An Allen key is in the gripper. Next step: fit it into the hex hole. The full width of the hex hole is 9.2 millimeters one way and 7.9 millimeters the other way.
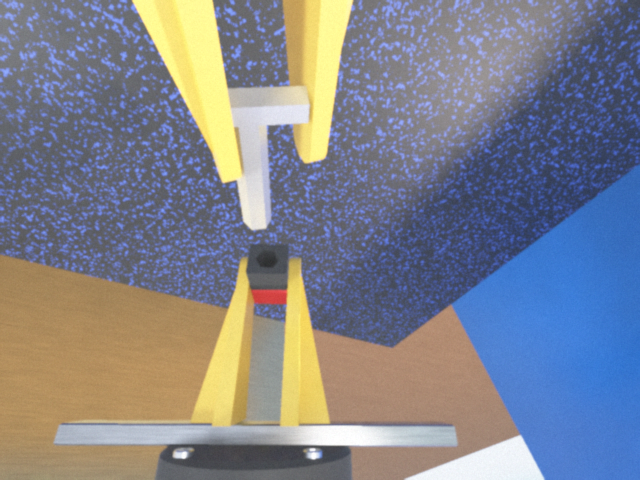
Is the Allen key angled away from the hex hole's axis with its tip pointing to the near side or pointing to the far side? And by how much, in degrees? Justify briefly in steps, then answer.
If it were straight, the Allen key would be seen about 44° from end-on
It's seen about 41° from end-on
Its rear end leans 44 - 41 = 3° to the near side, so its tip points to the far side
Answer: 3° to the far side

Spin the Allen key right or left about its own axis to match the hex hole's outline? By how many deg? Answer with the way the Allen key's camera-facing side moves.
13° left

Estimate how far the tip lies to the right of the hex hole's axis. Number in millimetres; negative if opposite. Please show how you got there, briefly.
Tip at (257, 221), hex hole at (267, 258)
Gap along the axis ≈ 20.5 mm
Pushed straight in, it lands at (264, 259)
Its miss has a component of 3.3 px left
Scale that way ≈ 2.74 px/mm
Offset = 3.3 / 2.74 = 1.2 mm
Answer: -1.2

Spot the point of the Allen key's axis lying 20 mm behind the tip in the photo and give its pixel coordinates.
(252, 171)

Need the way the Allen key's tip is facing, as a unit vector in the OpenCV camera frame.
[-0.08, 0.59, 0.80]

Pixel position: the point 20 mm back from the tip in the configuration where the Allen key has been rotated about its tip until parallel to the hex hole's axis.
(248, 169)
